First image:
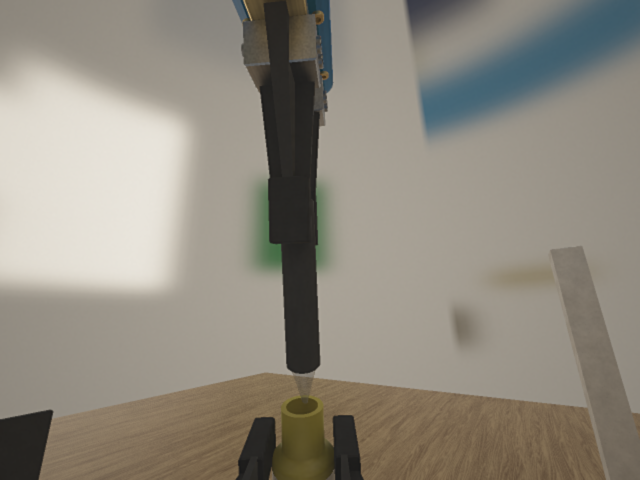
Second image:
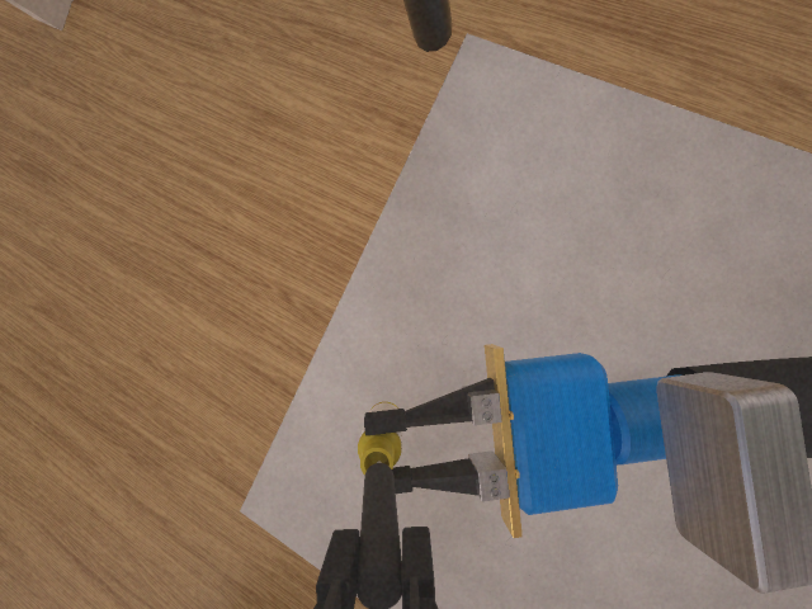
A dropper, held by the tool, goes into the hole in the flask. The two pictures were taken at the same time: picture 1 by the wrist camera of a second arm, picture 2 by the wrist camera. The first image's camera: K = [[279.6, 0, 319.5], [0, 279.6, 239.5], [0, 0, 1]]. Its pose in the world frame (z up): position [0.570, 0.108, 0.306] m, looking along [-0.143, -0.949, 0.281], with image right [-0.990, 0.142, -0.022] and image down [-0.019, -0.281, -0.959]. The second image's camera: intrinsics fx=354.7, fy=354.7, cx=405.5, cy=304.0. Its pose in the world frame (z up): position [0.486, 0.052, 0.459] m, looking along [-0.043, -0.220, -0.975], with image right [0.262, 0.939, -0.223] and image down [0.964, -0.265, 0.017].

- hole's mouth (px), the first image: (302, 405)
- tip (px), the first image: (305, 402)
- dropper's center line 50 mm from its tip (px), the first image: (300, 287)
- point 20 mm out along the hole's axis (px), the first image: (300, 358)
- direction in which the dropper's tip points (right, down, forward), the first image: [0.04, 1.00, 0.02]
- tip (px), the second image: (379, 463)
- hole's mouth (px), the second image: (376, 464)
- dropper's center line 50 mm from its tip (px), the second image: (379, 516)
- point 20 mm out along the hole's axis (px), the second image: (373, 482)
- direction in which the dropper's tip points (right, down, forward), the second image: [-0.08, 0.00, 1.00]
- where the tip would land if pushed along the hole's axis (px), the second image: (379, 461)
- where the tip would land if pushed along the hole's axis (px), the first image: (305, 407)

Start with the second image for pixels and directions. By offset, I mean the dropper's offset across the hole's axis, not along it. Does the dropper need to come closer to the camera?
No.

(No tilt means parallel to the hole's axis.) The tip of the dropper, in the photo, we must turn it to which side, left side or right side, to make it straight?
right

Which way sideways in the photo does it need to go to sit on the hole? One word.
left

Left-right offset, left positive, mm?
-1.2 mm

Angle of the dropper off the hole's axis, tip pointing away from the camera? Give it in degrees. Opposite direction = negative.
+1

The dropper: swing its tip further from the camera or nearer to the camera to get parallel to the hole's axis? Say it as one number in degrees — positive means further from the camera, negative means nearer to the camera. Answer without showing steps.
-1

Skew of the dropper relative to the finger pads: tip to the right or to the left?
left

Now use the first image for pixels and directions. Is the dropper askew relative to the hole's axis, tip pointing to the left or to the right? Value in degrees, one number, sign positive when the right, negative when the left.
+1
